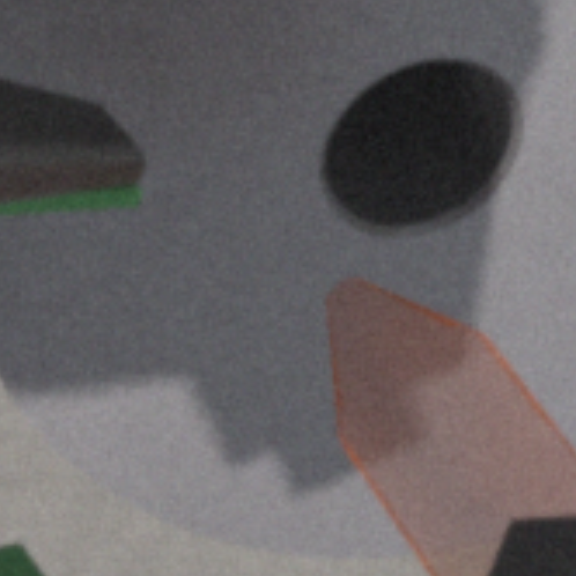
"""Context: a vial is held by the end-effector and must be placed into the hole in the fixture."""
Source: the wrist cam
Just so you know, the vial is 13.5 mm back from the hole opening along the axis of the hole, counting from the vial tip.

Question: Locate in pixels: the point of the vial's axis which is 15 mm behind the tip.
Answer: (426, 406)

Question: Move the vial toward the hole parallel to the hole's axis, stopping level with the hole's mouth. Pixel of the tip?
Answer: (297, 197)

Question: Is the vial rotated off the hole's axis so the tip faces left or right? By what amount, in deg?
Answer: 7.1 degrees left

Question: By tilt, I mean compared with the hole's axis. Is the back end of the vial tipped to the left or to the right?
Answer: right

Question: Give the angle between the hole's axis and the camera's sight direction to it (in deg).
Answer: 43.7

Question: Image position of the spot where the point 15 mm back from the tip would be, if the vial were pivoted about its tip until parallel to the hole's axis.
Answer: (405, 414)

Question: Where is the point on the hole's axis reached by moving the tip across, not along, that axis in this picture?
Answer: (477, 246)

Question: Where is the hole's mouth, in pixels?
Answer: (423, 152)

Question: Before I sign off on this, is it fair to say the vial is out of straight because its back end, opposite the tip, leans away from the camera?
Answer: Yes

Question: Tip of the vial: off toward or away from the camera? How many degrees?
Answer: Toward, 2.1°

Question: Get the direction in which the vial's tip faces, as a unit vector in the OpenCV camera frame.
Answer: [-0.51, -0.72, 0.48]
